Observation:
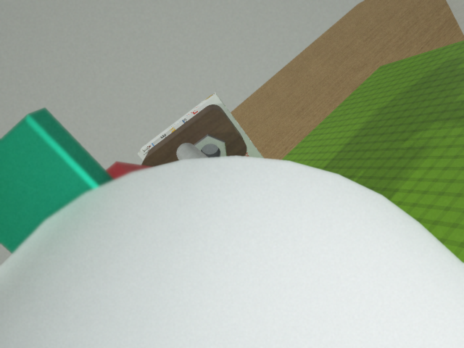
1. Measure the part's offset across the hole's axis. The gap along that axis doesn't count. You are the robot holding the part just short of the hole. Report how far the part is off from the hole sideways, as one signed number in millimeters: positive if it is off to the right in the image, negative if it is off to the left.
-14.9 mm
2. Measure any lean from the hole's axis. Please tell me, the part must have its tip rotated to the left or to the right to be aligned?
To the right.
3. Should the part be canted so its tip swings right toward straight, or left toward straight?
Right
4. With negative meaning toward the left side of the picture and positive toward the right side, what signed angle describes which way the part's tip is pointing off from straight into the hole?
-8°
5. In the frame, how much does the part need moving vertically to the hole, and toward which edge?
2.9 mm, toward the bottom edge
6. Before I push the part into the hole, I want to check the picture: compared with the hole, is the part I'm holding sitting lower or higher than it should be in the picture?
higher
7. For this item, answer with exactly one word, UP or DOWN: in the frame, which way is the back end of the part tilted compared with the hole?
UP
